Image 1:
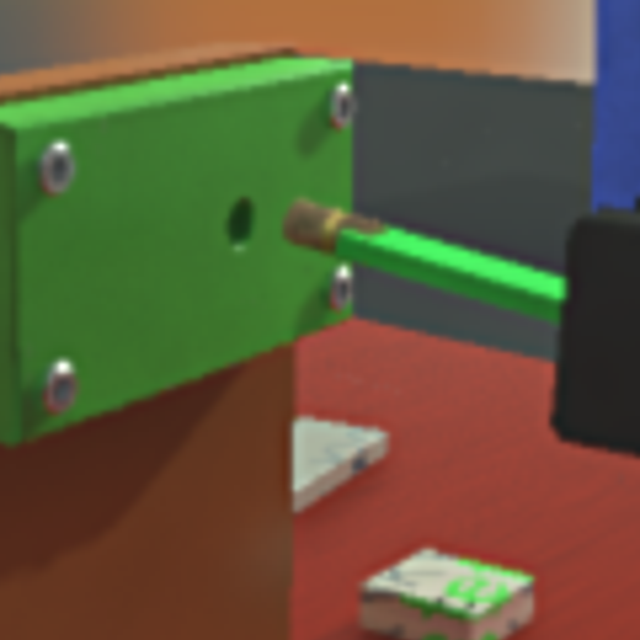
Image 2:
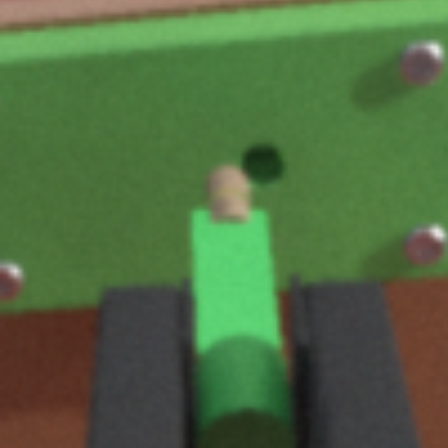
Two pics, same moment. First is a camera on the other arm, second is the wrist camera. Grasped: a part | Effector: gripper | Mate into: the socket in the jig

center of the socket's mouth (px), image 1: (241, 223)
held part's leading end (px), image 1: (294, 221)
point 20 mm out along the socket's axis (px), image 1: (380, 242)
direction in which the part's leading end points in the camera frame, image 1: [-0.75, -0.17, 0.64]
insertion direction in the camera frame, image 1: [-0.75, -0.02, 0.66]
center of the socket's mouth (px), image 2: (261, 166)
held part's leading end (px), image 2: (225, 184)
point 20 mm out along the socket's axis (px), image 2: (268, 227)
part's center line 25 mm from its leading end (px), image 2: (234, 297)
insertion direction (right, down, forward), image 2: [0.01, -0.49, 0.87]
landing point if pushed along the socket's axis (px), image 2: (224, 153)
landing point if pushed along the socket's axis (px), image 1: (219, 210)
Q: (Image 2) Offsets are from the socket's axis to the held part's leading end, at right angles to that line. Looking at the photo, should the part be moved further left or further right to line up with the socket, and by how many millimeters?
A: Further right, 4.6 mm
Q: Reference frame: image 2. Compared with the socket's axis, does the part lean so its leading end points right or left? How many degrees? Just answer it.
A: 0 deg
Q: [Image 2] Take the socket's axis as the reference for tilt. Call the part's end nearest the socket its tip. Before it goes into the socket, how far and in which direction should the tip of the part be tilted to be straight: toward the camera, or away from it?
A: 8° away from the camera
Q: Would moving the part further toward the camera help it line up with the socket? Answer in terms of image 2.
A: No
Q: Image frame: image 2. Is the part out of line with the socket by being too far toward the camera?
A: Yes
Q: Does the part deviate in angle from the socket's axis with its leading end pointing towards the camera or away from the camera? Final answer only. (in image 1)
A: towards
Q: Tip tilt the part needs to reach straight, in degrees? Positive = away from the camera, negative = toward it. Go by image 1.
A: +3°
